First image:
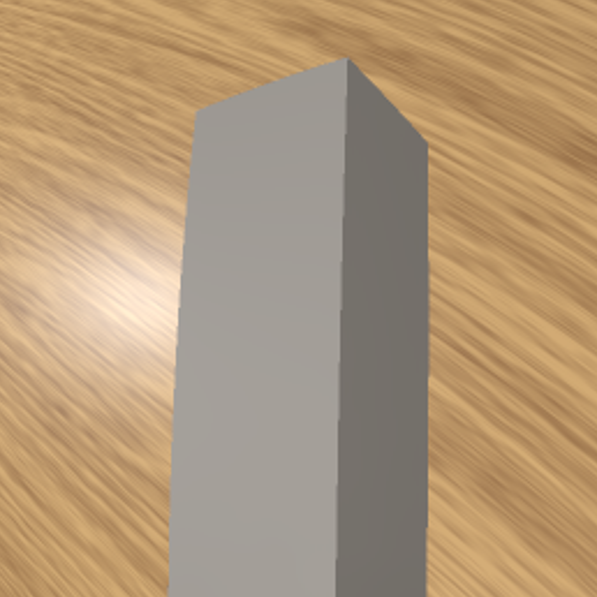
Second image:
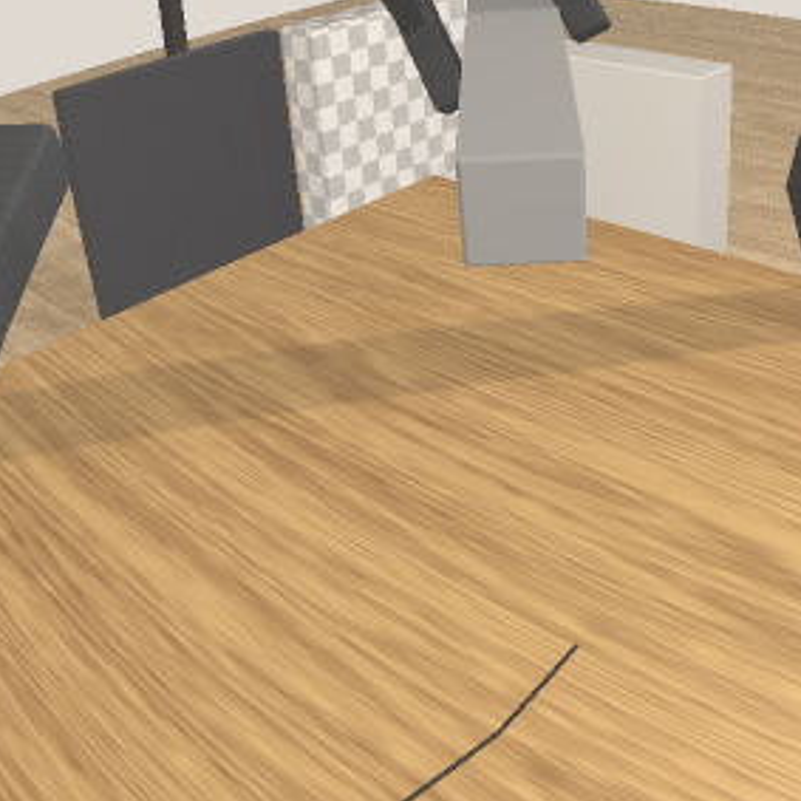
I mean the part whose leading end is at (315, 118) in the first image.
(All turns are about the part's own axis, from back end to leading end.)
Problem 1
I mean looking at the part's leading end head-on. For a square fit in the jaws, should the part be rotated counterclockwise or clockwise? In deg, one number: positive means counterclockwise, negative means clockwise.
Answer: 27.2
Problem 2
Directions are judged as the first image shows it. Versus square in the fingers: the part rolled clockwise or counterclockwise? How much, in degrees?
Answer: counterclockwise, 27.2°
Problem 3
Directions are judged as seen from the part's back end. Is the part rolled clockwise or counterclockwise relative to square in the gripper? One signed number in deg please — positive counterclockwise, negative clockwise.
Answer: 27.2
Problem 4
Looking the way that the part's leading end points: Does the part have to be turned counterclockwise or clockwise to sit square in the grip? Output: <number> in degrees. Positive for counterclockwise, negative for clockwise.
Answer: -27.2
